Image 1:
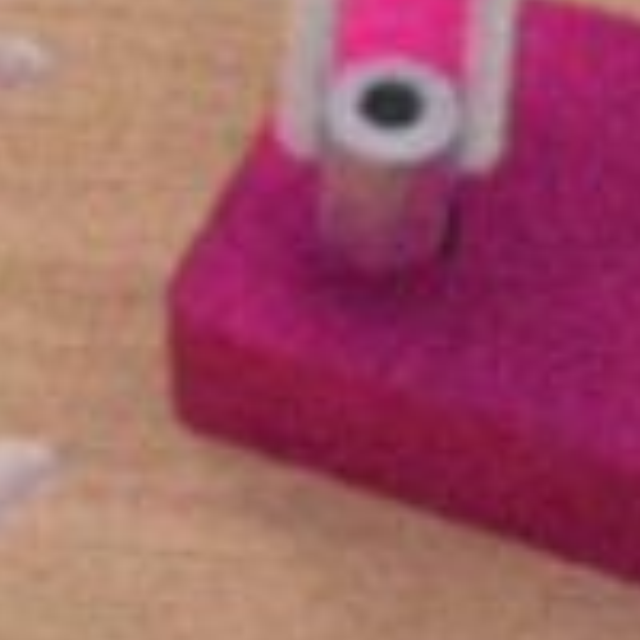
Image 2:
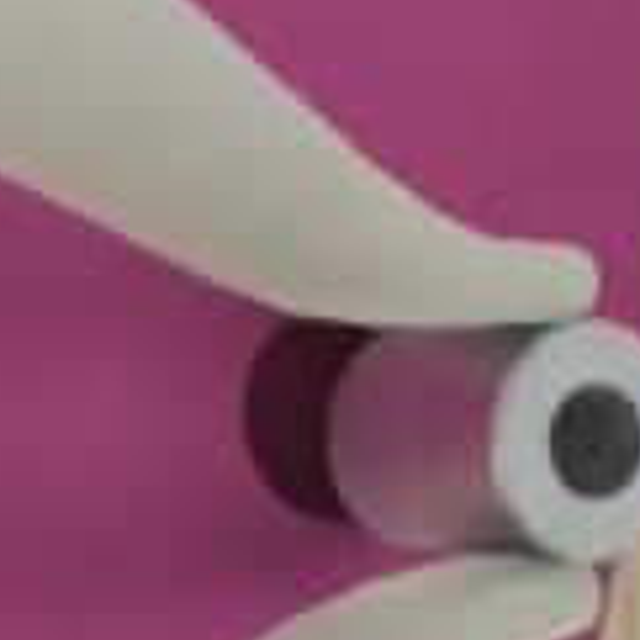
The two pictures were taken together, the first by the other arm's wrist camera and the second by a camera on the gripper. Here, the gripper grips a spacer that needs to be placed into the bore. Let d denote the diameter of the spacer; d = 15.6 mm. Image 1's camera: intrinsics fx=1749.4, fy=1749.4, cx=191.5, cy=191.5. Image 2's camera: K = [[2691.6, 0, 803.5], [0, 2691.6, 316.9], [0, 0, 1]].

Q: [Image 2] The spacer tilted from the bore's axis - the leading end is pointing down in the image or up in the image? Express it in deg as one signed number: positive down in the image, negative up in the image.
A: 1

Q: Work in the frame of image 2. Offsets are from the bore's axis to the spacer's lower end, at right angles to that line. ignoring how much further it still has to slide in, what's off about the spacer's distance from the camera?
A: it's too far

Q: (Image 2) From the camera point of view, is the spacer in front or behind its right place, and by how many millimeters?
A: Behind, 4.2 mm

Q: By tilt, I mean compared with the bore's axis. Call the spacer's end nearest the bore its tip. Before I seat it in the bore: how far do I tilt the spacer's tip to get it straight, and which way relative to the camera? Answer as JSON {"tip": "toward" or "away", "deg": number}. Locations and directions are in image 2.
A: {"tip": "away", "deg": 5}
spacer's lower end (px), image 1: (382, 219)
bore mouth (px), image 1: (397, 218)
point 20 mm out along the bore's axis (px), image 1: (406, 103)
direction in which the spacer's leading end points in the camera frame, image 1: [0.04, 0.62, 0.78]
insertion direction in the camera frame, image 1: [0.04, 0.69, 0.72]
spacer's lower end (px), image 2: (424, 435)
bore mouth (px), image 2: (347, 411)
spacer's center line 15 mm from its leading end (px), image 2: (544, 439)
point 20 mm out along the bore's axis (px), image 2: (480, 419)
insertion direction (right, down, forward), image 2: [-0.56, 0.00, 0.83]
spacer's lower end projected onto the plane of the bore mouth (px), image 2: (400, 434)
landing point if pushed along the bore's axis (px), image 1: (381, 240)
